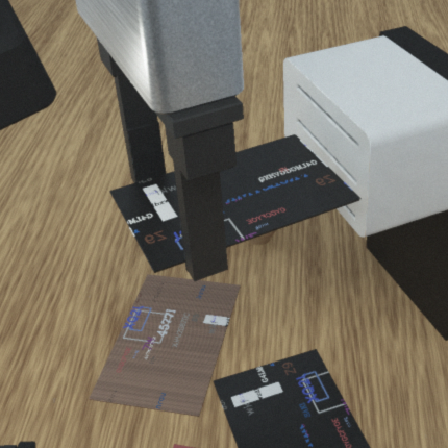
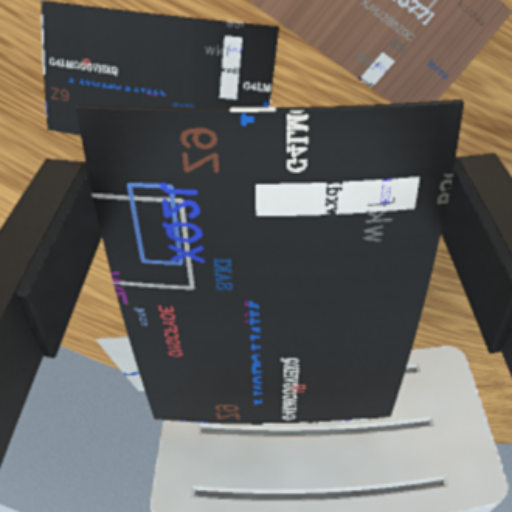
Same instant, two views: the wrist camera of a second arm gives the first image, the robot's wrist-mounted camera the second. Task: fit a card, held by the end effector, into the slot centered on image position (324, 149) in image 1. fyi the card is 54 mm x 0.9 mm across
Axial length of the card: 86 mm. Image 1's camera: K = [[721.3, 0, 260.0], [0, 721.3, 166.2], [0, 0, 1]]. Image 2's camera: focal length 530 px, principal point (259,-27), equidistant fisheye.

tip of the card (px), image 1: (326,164)
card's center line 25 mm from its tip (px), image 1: (273,182)
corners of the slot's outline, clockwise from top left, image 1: (297,119), (355,180), (355,183), (297,122)
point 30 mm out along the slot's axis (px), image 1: (261,166)
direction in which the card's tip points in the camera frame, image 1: [0.89, -0.28, 0.34]
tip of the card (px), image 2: (272,423)
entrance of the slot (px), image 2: (318,431)
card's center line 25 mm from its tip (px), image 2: (272,369)
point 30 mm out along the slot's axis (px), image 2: (334,368)
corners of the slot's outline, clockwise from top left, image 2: (204,426), (427,419), (428,424), (203,431)
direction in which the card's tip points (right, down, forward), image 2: [0.02, 0.97, 0.23]
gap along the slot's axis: 5 mm
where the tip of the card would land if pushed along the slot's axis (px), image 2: (271,432)
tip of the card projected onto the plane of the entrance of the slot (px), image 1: (336,161)

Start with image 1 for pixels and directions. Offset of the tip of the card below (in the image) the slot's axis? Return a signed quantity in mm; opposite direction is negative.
7

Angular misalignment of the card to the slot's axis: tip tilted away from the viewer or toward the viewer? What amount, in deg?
2° away

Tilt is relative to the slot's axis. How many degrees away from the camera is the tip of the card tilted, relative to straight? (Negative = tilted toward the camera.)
2°

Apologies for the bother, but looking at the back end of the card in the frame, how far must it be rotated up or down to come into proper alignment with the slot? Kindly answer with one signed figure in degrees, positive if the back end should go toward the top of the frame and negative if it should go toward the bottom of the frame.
+2°

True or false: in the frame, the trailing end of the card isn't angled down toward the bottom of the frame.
False

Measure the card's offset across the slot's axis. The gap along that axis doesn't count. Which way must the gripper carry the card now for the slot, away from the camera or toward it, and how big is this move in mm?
Away from the camera, 9 mm.

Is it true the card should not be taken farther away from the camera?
No
